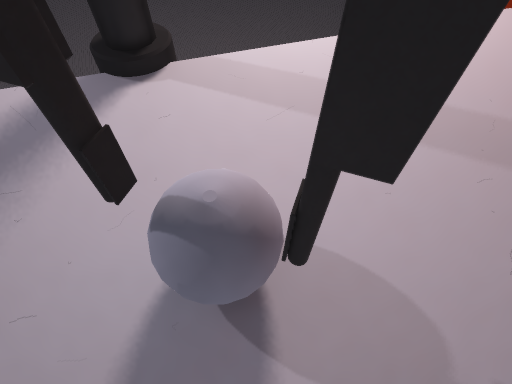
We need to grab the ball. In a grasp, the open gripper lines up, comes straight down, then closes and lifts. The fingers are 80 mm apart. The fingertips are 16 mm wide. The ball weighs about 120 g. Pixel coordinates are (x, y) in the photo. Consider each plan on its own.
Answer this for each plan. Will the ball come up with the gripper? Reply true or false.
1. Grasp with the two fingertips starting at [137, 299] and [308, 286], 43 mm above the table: false
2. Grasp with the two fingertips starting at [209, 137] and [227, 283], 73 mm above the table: false
